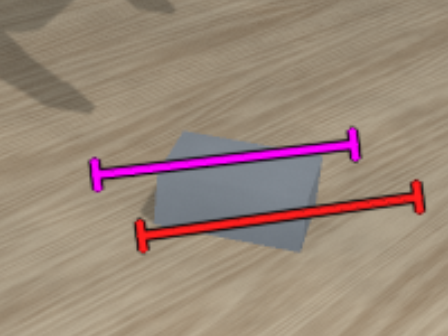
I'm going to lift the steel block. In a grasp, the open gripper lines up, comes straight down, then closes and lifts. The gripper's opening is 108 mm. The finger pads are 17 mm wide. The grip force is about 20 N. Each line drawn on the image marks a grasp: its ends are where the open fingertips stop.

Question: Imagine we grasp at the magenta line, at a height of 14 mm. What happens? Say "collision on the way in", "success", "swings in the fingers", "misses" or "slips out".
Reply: slips out
